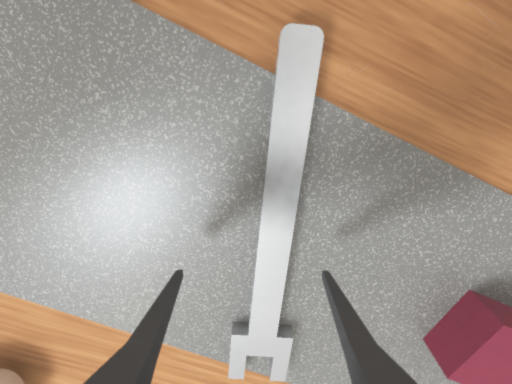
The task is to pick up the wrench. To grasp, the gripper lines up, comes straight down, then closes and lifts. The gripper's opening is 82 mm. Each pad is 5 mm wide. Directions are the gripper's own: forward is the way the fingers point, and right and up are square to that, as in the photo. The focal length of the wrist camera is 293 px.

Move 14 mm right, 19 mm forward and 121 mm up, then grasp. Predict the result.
It swings in the fingers, since they grip too far from its center of mass.

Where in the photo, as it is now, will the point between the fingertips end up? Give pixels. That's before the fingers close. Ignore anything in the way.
(283, 46)

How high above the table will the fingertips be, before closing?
7 mm
